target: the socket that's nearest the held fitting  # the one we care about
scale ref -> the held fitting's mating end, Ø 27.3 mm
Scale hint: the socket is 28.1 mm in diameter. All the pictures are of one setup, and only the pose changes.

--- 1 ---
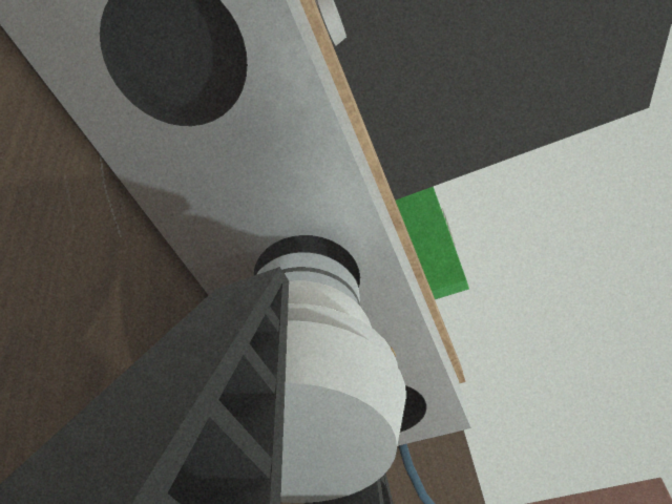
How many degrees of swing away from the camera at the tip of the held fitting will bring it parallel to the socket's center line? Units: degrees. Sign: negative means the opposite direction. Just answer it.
0
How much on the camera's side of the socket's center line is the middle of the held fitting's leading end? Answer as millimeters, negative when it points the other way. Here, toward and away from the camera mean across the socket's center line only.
+0.3
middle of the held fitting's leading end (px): [305, 294]
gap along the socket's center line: 6.3 mm

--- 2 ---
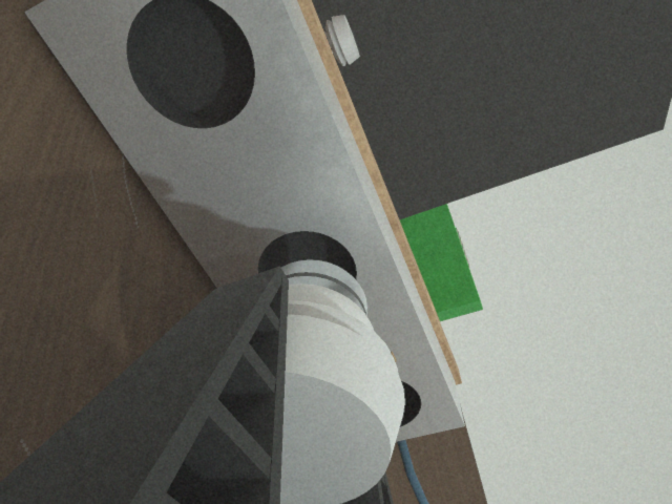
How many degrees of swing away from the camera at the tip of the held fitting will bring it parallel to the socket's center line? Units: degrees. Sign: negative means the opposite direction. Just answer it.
-2
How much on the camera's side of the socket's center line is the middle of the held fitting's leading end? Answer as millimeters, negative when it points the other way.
+1.8
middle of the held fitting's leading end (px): [313, 303]
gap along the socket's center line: 14.6 mm

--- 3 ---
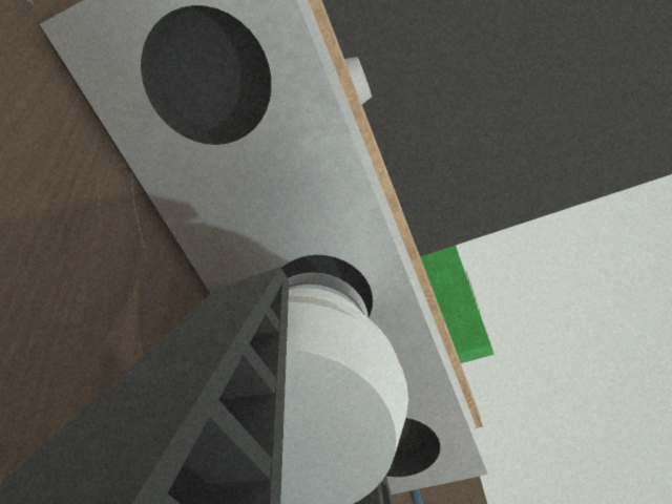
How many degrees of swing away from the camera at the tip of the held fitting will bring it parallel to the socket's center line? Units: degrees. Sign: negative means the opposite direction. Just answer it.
-6
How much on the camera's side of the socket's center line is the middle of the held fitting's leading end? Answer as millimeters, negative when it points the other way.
-2.4
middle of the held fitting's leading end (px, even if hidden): [315, 318]
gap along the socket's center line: 4.7 mm

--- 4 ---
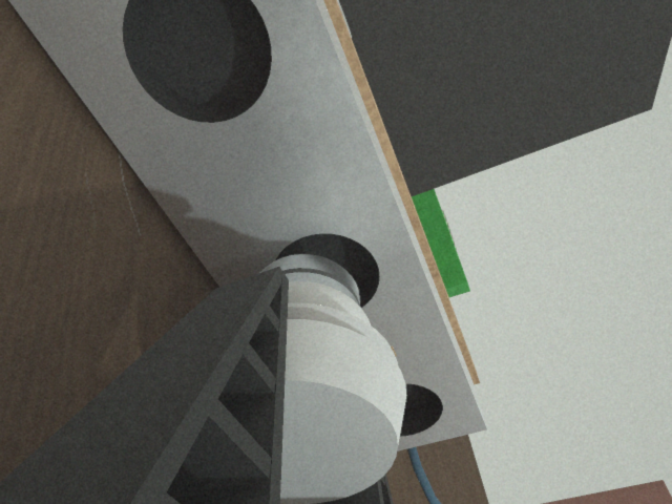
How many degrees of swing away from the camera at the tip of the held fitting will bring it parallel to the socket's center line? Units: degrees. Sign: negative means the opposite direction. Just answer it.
-1
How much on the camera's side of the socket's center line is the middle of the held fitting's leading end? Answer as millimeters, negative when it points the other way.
-1.8
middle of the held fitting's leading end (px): [305, 296]
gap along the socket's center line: 5.2 mm

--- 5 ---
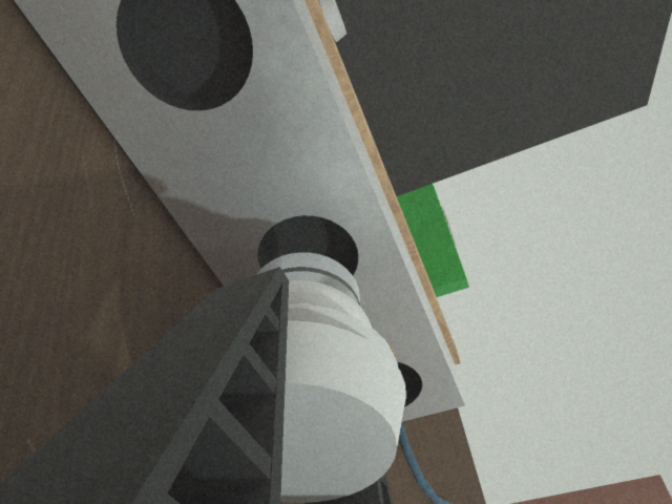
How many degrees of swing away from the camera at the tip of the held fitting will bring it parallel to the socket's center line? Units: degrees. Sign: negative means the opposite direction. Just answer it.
0
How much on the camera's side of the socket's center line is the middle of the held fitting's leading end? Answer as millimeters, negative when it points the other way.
0.0
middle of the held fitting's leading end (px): [305, 294]
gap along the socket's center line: 15.1 mm

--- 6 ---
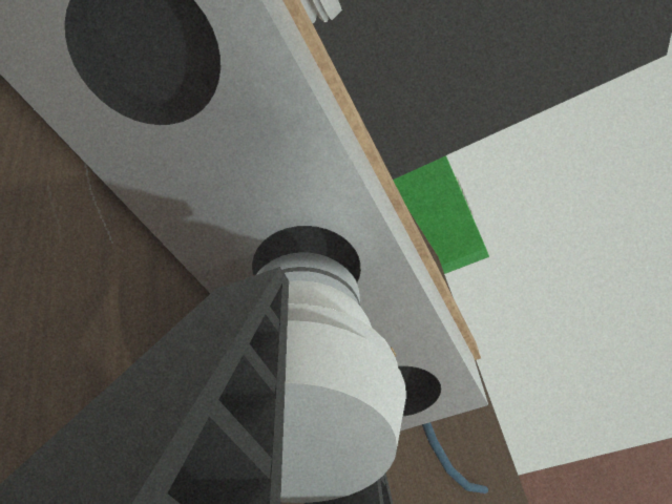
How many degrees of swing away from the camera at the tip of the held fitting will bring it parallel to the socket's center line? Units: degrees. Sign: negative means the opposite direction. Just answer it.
-3
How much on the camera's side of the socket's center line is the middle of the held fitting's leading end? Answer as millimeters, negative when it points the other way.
-2.8
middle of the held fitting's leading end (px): [305, 294]
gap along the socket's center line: 6.0 mm

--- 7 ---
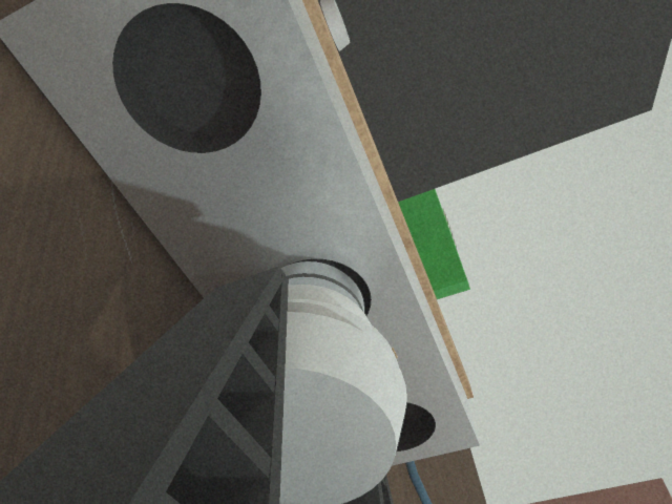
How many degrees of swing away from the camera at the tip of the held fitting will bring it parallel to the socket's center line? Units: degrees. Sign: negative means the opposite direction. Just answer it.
-6
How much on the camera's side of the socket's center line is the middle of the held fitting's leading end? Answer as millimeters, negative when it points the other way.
+1.0
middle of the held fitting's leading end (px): [310, 305]
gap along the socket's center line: 2.5 mm

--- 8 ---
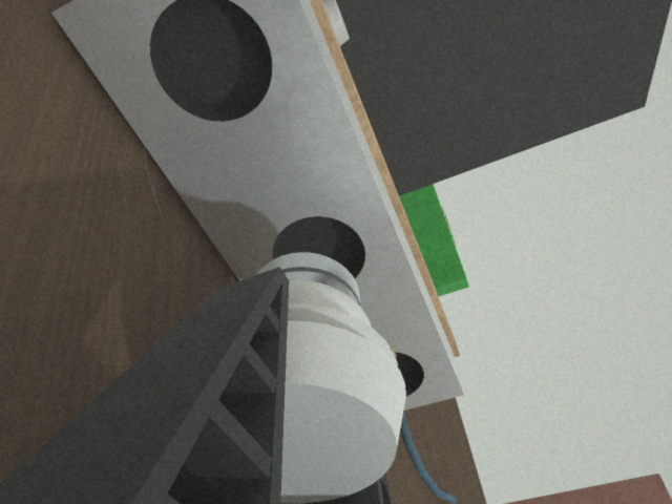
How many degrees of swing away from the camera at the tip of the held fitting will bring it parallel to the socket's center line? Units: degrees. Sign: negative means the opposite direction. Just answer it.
0
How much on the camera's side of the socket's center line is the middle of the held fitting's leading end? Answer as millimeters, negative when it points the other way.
+5.5
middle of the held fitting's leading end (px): [305, 294]
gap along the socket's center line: 24.1 mm
